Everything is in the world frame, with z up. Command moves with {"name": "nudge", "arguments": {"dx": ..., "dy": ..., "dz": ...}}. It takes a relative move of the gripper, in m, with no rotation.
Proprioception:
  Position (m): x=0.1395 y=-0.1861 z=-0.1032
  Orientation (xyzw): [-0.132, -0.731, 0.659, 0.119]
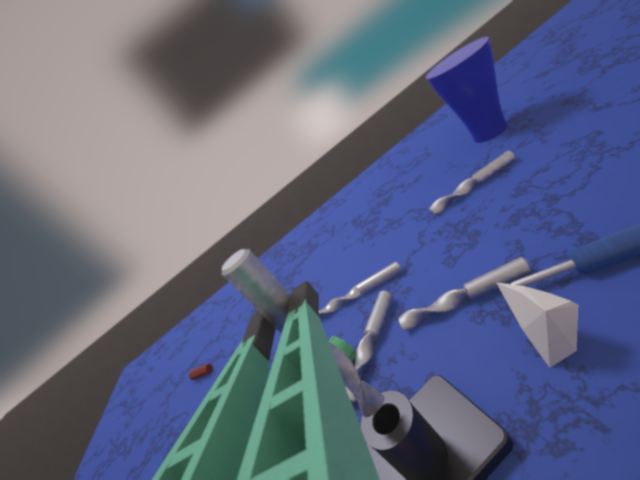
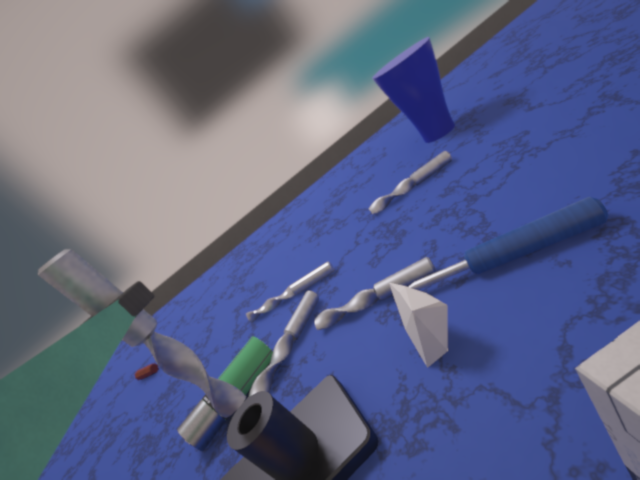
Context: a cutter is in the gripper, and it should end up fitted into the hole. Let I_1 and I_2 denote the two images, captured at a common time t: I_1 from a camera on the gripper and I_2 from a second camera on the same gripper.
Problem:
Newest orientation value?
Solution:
[-0.132, -0.731, 0.659, 0.119]
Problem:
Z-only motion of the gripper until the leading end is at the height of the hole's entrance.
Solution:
{"name": "nudge", "arguments": {"dx": 0.0000, "dy": 0.0000, "dz": -0.0089}}
